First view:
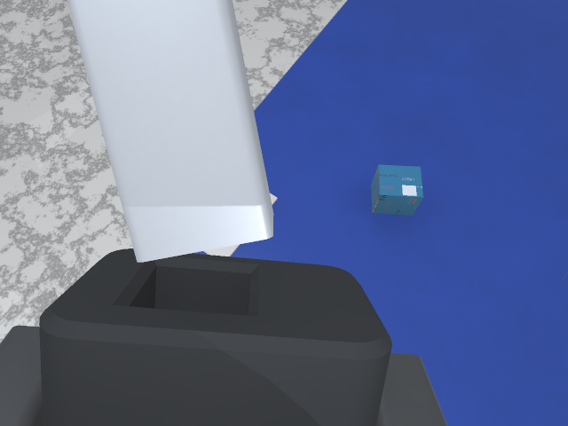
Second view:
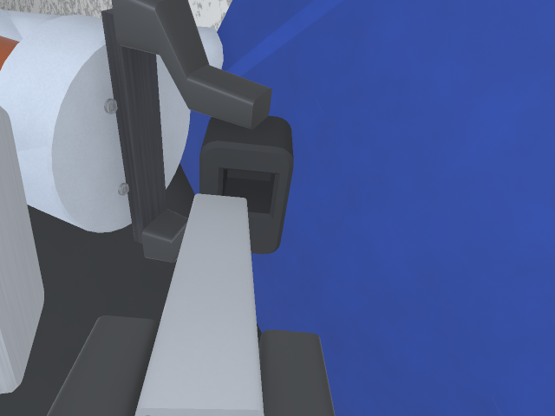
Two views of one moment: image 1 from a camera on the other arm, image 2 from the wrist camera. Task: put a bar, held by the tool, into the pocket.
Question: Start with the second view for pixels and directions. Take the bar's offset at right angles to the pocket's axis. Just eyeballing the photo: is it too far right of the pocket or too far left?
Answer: It's too far left.

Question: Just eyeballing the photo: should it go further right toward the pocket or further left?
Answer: It should go further right.
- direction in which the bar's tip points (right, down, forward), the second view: [-0.10, -0.38, 0.92]

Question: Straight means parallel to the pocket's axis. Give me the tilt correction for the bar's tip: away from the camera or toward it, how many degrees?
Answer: Toward the camera, 17°
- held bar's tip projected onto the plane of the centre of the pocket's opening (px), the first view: (208, 306)

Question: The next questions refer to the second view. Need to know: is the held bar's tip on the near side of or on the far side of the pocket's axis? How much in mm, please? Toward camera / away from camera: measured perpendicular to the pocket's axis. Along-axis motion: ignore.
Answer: 2.9 mm to the far side

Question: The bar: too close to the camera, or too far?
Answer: Too far
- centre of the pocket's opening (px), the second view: (247, 194)
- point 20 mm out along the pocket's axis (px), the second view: (243, 239)
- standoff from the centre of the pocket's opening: 9.9 mm
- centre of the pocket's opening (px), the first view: (197, 281)
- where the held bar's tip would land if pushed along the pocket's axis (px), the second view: (222, 199)
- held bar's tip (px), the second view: (219, 219)
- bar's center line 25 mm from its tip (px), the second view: (215, 262)
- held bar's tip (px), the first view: (213, 234)
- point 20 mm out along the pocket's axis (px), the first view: (206, 144)
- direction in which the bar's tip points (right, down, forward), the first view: [0.18, 0.96, 0.19]
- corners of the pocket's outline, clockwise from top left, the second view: (222, 171), (275, 176), (269, 216), (221, 212)
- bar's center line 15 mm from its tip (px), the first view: (186, 110)
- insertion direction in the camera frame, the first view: [-0.11, 0.96, 0.24]

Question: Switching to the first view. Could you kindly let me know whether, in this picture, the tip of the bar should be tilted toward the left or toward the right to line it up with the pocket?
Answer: The tip should be tilted toward the left.

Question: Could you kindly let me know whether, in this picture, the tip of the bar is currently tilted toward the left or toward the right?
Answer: The tip is tilted toward the right.

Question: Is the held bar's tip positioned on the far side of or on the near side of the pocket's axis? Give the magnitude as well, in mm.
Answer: 7.8 mm to the near side

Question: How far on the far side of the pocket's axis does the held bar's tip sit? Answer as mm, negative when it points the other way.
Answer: -7.8
